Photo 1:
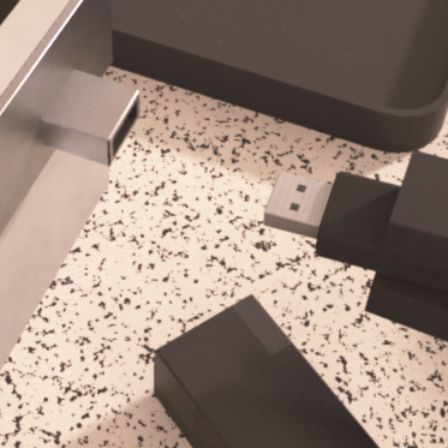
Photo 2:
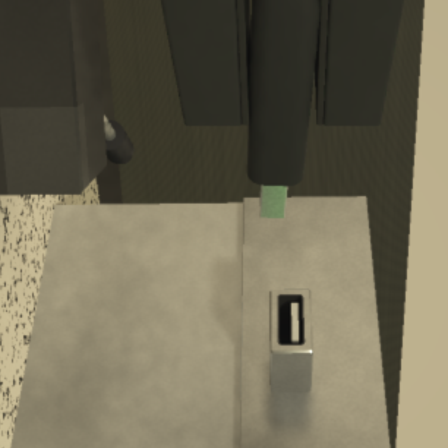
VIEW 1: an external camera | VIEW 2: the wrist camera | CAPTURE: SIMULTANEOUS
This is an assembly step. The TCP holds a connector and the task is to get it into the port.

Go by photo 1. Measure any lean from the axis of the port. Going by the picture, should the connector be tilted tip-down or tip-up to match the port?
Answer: tip-up
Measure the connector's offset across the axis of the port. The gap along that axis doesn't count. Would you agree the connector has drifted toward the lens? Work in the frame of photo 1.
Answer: No
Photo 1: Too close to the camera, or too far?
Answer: Too far.
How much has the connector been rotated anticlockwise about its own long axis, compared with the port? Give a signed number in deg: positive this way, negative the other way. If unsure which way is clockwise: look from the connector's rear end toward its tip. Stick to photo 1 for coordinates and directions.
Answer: -1
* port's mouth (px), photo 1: (125, 127)
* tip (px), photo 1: (271, 197)
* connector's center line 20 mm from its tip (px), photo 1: (364, 221)
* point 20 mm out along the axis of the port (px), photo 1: (212, 155)
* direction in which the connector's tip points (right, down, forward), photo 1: [-0.95, -0.23, 0.19]
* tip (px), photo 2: (272, 193)
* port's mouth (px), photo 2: (290, 319)
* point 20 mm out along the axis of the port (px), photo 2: (291, 258)
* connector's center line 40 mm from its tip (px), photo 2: (284, 12)
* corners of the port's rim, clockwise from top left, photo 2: (278, 295), (301, 295), (303, 343), (279, 344)
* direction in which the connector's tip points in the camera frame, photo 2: [-0.05, 0.59, 0.81]
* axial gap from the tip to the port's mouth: 35 mm
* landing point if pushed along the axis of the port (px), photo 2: (273, 307)
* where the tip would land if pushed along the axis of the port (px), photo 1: (119, 148)
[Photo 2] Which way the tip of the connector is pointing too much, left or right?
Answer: It points too much to the left.
